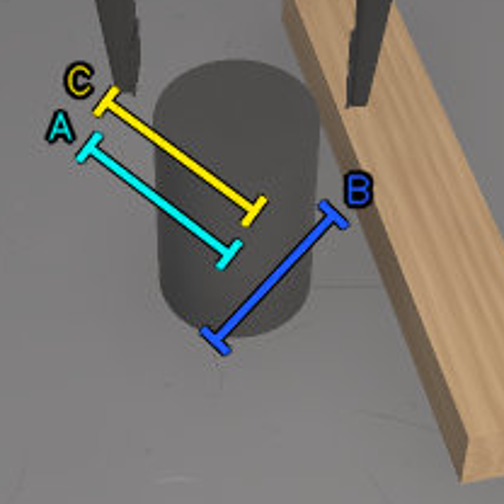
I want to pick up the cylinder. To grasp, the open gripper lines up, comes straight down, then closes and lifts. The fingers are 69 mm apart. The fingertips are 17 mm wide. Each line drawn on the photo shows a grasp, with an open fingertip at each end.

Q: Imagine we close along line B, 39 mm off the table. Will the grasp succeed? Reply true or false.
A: false
